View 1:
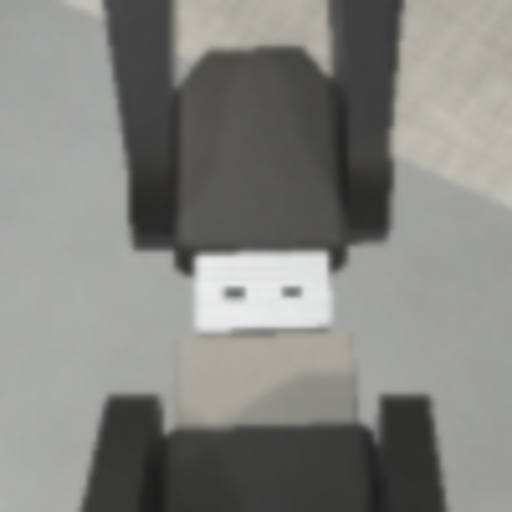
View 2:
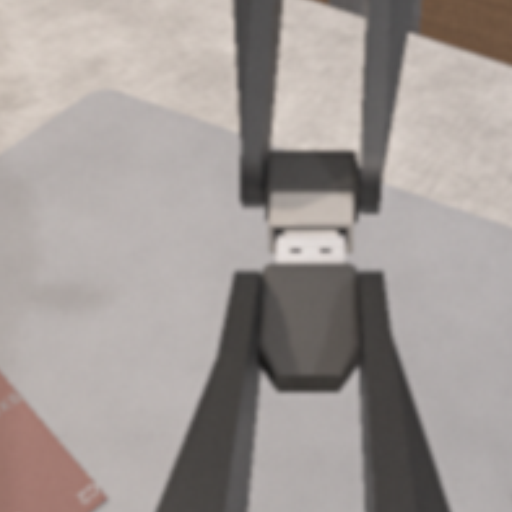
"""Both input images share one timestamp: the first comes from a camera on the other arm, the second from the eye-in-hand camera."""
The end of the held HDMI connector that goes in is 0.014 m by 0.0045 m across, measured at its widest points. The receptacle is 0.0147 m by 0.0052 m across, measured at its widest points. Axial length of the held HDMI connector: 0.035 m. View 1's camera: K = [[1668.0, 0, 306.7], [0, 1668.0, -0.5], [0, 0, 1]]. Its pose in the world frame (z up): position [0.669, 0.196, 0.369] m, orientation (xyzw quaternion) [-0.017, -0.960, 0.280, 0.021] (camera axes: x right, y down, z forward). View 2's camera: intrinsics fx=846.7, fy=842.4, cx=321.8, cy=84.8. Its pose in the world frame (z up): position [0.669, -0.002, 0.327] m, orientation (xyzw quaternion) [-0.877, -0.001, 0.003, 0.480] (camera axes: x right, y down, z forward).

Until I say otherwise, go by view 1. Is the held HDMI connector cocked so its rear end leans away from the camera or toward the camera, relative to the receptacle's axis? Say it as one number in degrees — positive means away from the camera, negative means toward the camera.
0

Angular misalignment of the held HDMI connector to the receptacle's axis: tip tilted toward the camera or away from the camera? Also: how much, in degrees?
0 degrees

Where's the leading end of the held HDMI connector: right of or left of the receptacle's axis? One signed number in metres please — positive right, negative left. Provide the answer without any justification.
0.000

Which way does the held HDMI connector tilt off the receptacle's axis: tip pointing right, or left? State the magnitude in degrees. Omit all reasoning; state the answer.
0 degrees
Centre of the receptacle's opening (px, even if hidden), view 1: [264, 351]
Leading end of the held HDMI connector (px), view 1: [264, 338]
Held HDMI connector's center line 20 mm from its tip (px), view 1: [258, 171]
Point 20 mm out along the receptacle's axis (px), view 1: [259, 182]
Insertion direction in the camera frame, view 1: [0.04, 0.83, -0.56]
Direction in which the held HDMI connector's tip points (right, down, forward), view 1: [0.04, 0.83, -0.56]
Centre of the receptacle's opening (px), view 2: [311, 239]
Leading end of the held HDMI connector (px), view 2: [311, 243]
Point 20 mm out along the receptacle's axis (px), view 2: [309, 312]
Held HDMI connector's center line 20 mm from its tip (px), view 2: [309, 318]
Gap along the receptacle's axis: 0.001 m
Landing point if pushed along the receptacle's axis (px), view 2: [311, 239]
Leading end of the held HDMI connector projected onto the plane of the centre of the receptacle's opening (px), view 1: [264, 351]

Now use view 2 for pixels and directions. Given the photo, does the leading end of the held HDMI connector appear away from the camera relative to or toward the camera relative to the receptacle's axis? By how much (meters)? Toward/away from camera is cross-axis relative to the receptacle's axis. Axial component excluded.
0.000 m
